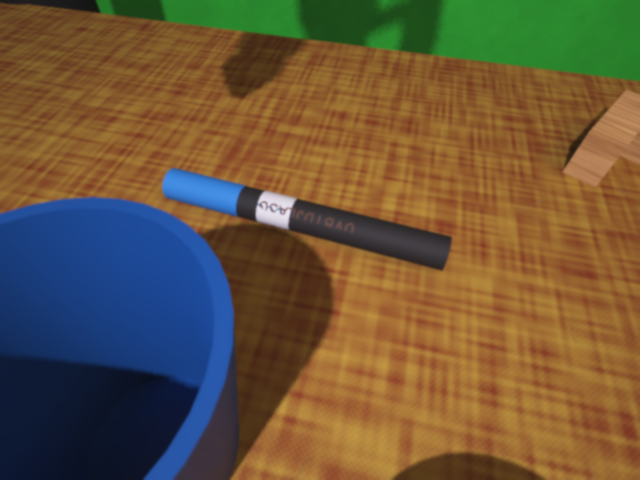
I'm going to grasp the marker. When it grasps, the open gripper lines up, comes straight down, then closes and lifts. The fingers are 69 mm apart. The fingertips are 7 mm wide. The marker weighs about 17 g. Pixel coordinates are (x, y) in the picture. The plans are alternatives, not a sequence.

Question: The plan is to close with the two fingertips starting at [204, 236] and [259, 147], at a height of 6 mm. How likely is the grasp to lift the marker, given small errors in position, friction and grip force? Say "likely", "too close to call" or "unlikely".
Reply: likely

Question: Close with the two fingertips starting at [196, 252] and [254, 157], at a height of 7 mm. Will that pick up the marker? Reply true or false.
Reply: true

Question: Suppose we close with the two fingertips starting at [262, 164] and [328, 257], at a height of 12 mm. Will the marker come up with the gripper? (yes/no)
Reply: no

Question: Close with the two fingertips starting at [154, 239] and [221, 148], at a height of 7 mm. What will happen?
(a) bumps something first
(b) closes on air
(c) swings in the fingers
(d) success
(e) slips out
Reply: d

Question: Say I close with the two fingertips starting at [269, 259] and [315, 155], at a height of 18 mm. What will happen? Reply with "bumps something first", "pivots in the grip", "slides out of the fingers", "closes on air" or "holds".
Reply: closes on air

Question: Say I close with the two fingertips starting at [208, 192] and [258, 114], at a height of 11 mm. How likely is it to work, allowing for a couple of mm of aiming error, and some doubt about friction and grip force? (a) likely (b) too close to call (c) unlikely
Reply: c

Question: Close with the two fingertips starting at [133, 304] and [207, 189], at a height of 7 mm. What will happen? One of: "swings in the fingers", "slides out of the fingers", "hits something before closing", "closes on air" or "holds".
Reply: hits something before closing
